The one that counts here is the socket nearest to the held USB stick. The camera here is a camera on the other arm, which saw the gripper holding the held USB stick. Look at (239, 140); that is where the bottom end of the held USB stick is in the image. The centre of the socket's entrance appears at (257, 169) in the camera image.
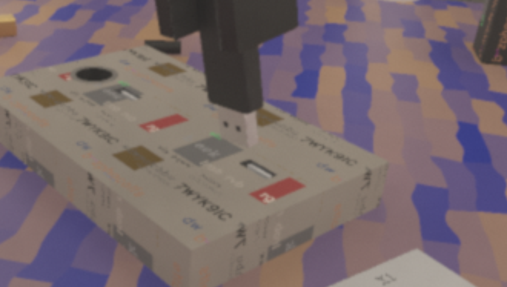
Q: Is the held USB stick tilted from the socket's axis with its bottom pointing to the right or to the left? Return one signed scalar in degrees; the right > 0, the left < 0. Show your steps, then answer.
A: Bottom at (239, 140)
20 mm back along its center line: (232, 78)
If it were straight, that would be at (246, 78)
The difference has a component of 13.2 px to the left
At about 3.5 px/mm, that's 13.2 / 3.5 = 3.8 mm
Its top leans asin(3.8 / 20) = 11° that way, so its bottom points to the right
So: 11

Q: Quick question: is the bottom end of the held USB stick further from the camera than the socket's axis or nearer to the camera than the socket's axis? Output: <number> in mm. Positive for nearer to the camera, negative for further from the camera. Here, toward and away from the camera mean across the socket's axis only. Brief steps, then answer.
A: Bottom at (239, 140), socket at (257, 169)
Gap along the axis ≈ 12.4 mm
Pushed straight in, it lands at (235, 176)
Its miss has a component of 9.6 px nearer to the camera
Scale that way ≈ 1.55 px/mm
Offset = 9.6 / 1.55 = 6.2 mm
So: 6.2
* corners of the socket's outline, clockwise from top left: (238, 163), (249, 158), (277, 174), (266, 179)
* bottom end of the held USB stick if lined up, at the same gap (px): (262, 134)
